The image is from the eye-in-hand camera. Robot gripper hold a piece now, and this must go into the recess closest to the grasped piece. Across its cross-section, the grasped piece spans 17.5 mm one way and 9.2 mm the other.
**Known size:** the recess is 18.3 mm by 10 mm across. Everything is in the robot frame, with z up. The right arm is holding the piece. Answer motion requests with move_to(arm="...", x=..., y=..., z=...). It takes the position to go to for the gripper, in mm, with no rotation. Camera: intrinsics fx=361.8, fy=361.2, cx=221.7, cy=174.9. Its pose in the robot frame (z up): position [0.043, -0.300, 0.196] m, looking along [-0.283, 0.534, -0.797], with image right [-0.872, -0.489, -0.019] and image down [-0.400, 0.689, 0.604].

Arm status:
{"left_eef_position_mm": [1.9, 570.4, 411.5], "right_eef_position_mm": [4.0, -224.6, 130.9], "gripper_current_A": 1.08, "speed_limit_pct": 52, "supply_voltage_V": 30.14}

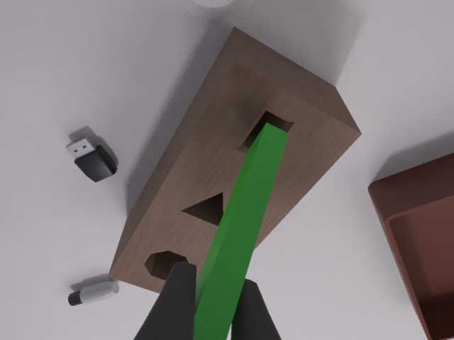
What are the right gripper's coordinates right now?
[4.0, -224.6, 130.9]

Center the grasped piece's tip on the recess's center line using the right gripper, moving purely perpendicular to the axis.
move_to(arm="right", x=3.5, y=-222.2, z=130.9)

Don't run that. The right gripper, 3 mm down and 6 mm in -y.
move_to(arm="right", x=4.0, y=-230.6, z=127.9)
